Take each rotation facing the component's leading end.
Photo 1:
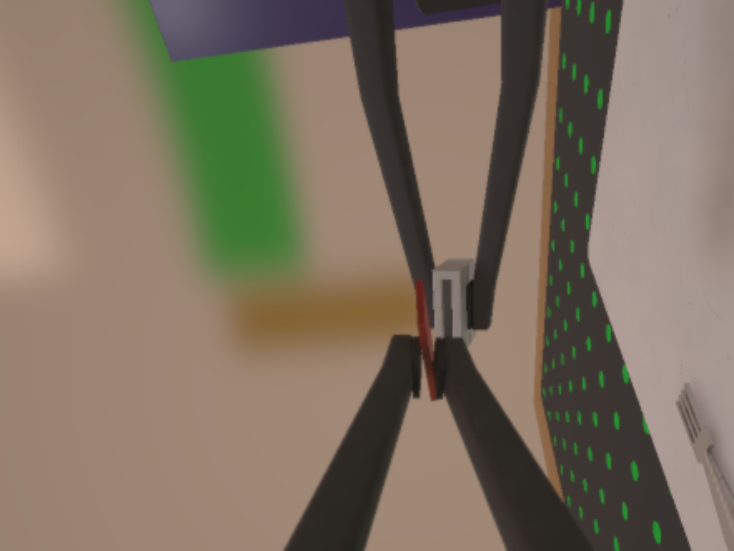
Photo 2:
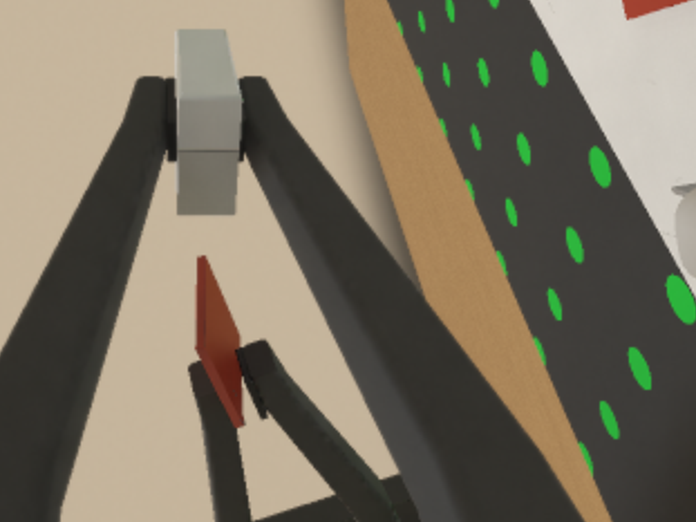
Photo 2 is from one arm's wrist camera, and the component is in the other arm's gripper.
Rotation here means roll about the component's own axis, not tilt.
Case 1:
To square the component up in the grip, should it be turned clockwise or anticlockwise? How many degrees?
Anticlockwise, 13 degrees

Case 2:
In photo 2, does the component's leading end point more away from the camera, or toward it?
Toward

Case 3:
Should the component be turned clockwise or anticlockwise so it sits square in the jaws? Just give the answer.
Anticlockwise
